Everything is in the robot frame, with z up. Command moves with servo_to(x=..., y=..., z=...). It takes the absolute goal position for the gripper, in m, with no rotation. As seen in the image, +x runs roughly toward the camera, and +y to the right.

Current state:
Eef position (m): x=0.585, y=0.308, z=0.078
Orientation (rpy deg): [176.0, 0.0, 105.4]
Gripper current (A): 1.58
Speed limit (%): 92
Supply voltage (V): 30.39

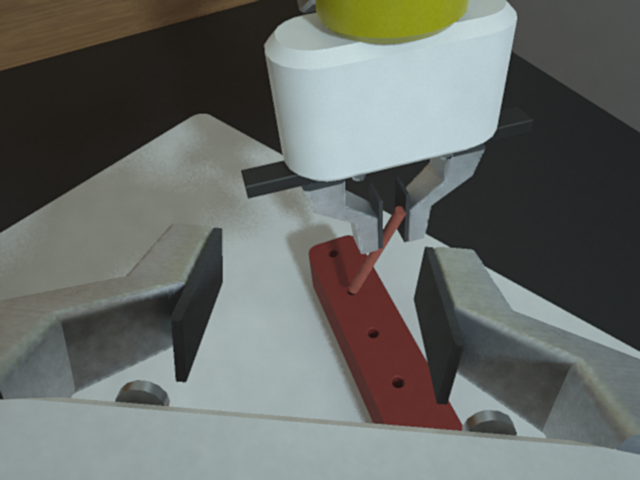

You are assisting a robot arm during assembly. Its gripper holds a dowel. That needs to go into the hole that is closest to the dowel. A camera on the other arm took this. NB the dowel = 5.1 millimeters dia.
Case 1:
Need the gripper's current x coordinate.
0.585 m
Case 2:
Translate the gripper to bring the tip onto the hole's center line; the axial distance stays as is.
servo_to(x=0.580, y=0.307, z=0.078)
